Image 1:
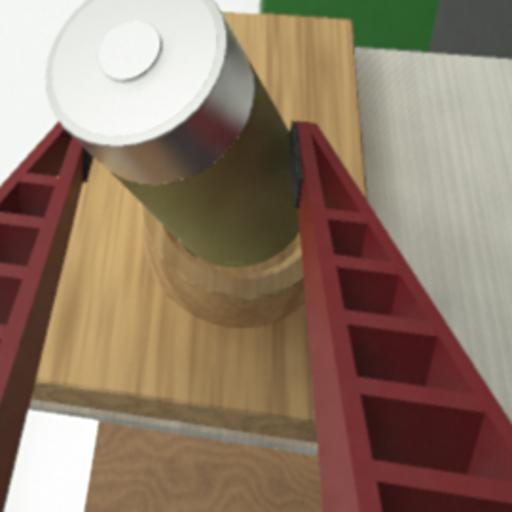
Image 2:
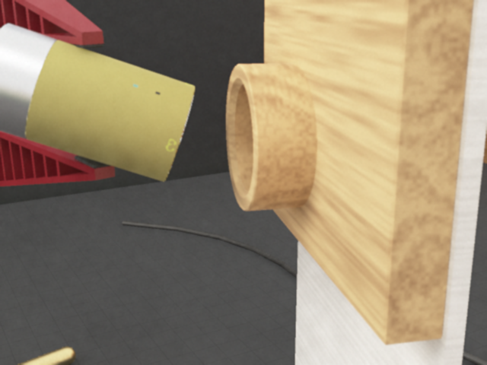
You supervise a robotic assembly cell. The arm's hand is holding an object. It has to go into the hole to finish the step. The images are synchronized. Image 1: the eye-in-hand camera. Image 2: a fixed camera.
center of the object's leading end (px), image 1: (237, 191)
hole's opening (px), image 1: (236, 198)
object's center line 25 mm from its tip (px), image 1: (200, 143)
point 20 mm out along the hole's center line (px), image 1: (241, 155)
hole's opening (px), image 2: (239, 138)
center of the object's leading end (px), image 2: (179, 134)
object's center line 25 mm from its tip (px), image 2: (105, 110)
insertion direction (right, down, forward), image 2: [0.98, -0.06, 0.21]
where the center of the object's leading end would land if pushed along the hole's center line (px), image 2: (234, 131)
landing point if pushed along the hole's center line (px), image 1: (233, 229)
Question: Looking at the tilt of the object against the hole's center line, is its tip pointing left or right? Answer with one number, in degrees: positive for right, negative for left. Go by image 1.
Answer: 18.9
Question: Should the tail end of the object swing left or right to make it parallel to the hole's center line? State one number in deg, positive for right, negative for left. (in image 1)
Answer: 18.9
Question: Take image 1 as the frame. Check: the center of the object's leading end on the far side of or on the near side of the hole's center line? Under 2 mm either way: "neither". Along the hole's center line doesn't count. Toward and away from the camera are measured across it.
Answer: near side
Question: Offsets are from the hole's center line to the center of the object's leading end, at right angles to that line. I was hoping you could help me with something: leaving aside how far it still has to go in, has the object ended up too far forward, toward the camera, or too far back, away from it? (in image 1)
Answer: forward
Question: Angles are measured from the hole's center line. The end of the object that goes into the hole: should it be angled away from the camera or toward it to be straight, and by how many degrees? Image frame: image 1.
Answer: Toward the camera, 9.1°
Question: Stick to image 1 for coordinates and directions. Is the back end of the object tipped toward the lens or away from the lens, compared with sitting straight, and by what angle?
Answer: Toward the lens, 9.1°
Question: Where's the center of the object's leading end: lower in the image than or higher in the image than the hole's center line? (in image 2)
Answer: higher
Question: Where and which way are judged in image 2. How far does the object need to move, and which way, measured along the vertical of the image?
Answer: 2 mm toward the bottom
